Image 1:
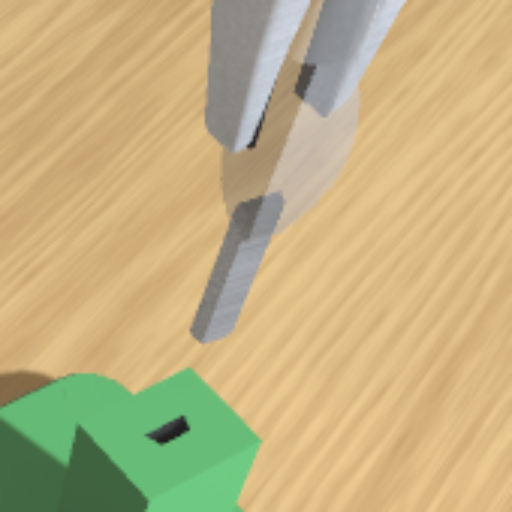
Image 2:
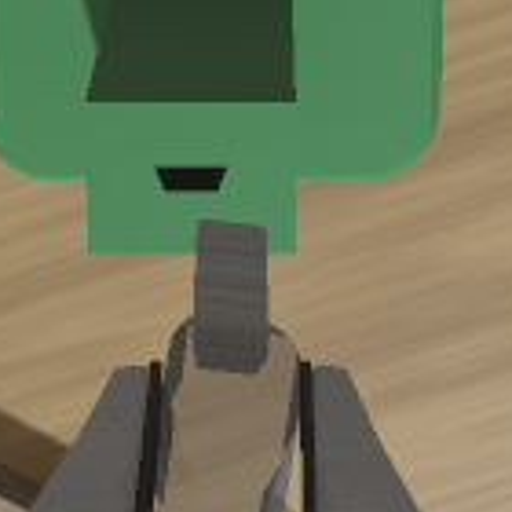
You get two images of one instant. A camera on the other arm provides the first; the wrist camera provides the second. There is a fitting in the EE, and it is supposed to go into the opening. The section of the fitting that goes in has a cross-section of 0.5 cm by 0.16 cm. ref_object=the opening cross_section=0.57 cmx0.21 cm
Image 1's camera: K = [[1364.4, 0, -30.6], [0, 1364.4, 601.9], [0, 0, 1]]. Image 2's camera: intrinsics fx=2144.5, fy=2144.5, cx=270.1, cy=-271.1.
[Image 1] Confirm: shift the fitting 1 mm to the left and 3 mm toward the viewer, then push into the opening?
No. Swing the fitting's tail end 2 degrees to the left, pivoting on its tip. Turn it 8 degrees anticlockwise, as seen from its tail end. Then make that move, and push it straight in.
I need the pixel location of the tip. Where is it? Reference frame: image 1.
[211, 336]
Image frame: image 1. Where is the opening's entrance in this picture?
[170, 431]
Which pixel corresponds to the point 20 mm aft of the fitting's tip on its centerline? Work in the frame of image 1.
[270, 184]
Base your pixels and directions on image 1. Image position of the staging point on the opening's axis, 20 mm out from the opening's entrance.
[213, 296]
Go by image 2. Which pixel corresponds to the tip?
[230, 230]
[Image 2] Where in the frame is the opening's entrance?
[191, 179]
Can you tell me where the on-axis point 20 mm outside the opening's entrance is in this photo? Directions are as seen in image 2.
[180, 296]
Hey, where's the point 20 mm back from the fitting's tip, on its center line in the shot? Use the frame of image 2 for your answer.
[228, 378]
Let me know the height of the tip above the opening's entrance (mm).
12
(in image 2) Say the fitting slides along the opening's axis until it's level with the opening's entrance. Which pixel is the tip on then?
[233, 165]
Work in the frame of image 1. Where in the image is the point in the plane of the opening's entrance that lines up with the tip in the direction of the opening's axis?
[186, 412]
